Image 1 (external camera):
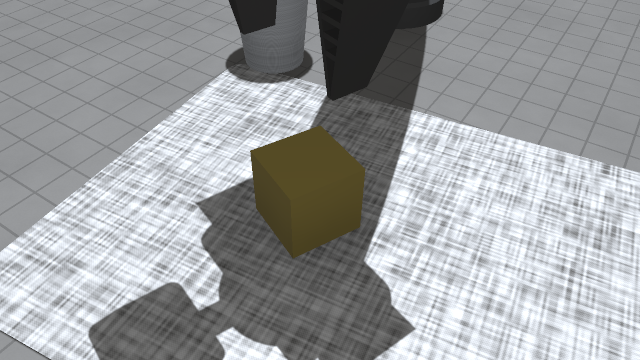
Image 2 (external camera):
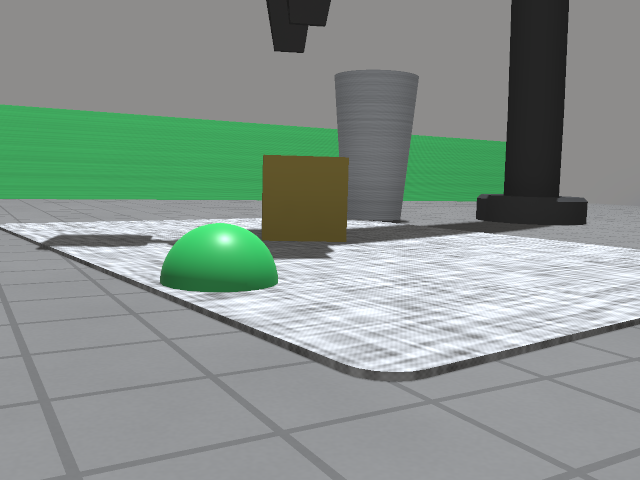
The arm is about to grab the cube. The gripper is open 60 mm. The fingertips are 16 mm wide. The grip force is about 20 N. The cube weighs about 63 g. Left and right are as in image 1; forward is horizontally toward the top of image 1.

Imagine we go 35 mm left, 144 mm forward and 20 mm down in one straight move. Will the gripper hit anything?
Yes.
